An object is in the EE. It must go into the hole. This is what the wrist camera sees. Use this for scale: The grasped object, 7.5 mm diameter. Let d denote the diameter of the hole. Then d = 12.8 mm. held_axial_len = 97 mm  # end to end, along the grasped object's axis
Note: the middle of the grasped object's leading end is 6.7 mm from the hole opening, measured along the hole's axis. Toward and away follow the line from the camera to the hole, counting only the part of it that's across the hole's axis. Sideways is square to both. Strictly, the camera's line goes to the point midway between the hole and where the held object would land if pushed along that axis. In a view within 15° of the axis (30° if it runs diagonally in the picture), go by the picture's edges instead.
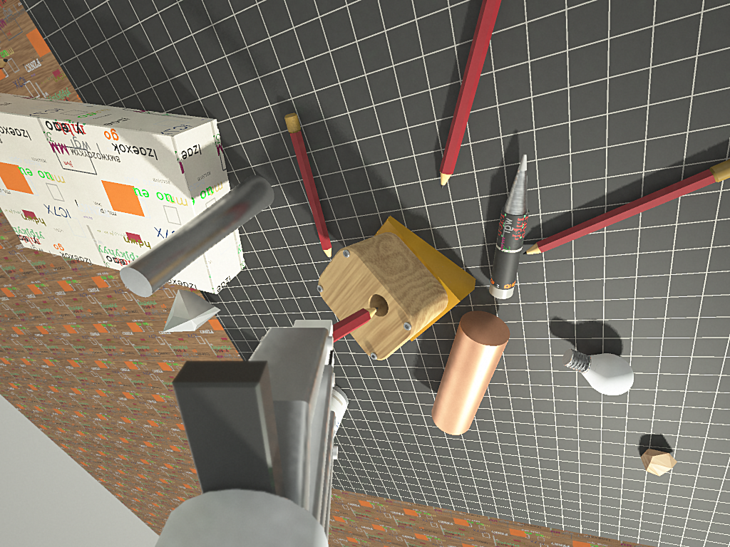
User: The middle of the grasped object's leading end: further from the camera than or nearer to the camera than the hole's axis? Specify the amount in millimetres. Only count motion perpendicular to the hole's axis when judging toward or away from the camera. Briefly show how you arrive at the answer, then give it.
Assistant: Leading end at (377, 307), hole at (378, 305)
Gap along the axis ≈ 6.7 mm
Pushed straight in, it lands at (385, 303)
Its miss has a component of 6.9 px nearer to the camera
Scale that way ≈ 1.42 px/mm
Offset = 6.9 / 1.42 = 4.9 mm
So: 4.9 mm nearer
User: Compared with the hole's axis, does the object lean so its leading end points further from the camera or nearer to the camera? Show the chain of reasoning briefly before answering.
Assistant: Leading end at (377, 307)
20 mm back along its center line: (350, 323)
If it were straight, that would be at (353, 323)
The difference has a component of 3.1 px further from the camera
At about 1.46 px/mm, that's 3.1 / 1.46 = 2.1 mm
Its back end leans asin(2.1 / 20) = 6° that way, so its leading end points nearer to the camera
So: nearer
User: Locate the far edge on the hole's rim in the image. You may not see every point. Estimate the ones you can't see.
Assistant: (370, 310)
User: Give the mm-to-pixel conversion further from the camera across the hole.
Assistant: 1.4
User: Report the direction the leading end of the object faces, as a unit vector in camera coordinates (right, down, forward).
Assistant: [0.67, -0.31, 0.68]
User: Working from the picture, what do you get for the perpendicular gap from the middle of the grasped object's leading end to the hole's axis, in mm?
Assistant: 4.9
